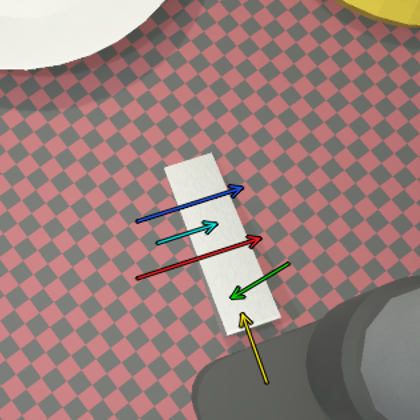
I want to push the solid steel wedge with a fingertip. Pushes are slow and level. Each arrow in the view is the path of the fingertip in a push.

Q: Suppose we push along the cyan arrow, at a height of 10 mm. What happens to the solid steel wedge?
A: It slides, and turns clockwise by about 20° (seen from above).
